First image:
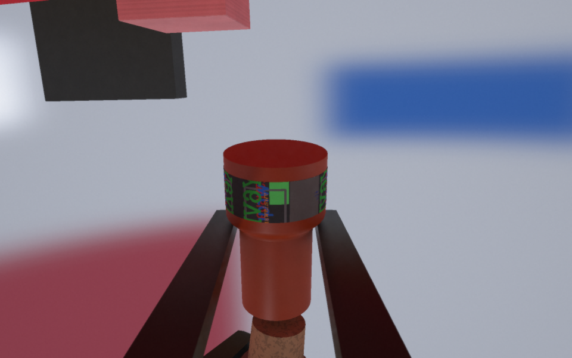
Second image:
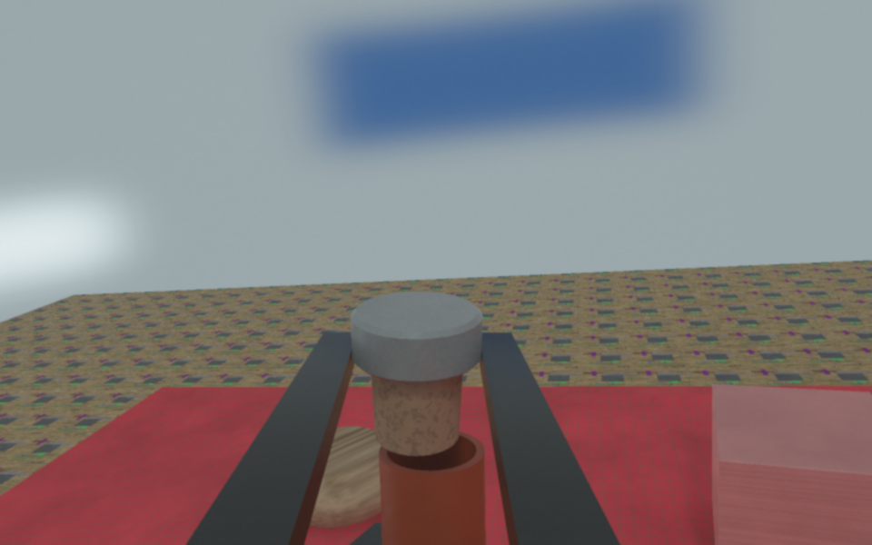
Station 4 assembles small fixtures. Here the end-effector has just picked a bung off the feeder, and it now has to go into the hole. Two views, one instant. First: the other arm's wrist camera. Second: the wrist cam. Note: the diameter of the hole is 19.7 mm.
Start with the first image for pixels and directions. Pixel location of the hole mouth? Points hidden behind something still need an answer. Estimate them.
[276, 298]

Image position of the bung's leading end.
[278, 321]

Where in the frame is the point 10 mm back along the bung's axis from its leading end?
[276, 347]

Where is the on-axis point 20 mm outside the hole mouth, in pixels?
[276, 346]

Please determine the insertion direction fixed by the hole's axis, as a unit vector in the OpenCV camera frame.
[0.00, -0.94, -0.33]

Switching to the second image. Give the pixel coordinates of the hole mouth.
[431, 449]

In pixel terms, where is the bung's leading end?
[417, 432]

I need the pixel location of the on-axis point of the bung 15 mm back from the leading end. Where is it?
[417, 367]

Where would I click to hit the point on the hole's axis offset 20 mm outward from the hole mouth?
[429, 362]

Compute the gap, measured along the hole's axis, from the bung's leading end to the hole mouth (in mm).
5.6 mm

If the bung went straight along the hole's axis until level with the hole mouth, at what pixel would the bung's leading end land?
[418, 457]

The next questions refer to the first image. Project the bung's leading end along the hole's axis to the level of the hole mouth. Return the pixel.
[278, 306]

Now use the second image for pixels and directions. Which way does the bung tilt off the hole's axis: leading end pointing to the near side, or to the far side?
Far side

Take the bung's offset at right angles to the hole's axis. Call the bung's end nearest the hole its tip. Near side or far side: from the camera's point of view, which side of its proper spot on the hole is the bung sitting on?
Near side

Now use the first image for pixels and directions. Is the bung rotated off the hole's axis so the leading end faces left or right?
Right

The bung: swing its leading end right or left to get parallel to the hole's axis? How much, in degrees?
Left, 5 deg

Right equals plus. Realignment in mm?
-0.8 mm

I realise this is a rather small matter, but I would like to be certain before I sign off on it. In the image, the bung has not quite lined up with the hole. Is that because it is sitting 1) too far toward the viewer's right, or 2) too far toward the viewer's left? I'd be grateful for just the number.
1
